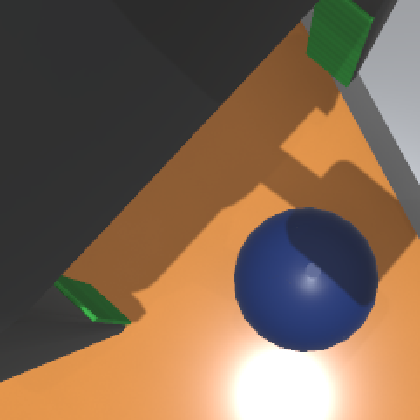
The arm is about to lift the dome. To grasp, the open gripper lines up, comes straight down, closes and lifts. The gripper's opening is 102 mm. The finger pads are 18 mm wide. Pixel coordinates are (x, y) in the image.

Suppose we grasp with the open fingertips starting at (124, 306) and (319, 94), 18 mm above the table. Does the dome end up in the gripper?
No
